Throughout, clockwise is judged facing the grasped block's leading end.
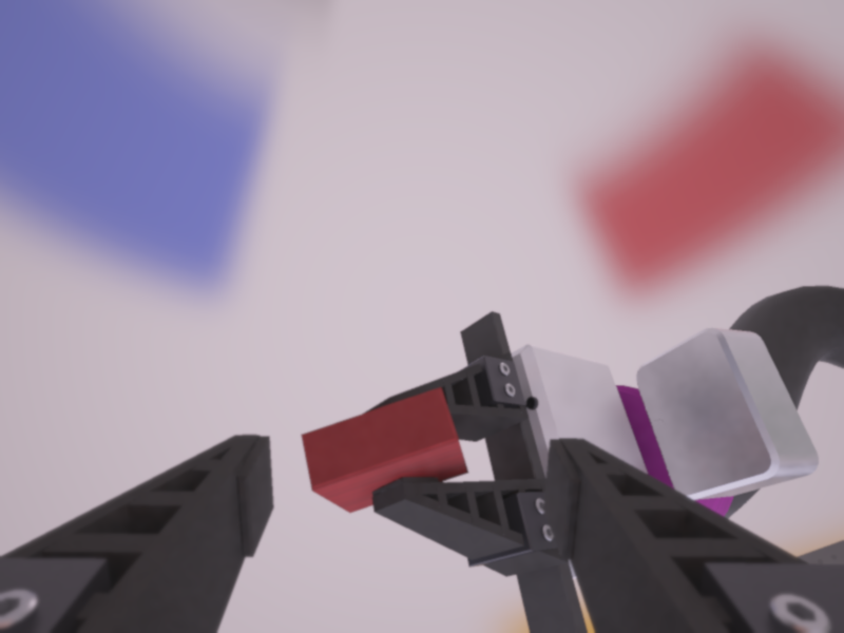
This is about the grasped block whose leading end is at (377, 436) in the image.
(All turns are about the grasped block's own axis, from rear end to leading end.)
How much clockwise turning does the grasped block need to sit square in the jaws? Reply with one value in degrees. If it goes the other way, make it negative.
6.9
